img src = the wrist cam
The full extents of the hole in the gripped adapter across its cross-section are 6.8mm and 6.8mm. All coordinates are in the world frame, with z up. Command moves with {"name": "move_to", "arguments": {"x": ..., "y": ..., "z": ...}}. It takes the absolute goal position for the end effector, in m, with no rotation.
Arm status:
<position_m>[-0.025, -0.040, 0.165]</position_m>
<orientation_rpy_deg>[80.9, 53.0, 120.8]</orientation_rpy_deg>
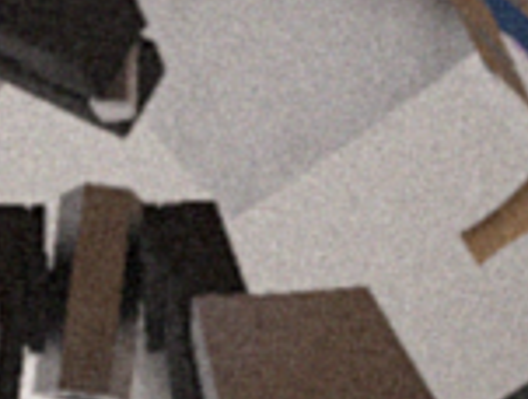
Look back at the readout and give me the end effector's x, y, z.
[-0.025, -0.040, 0.165]
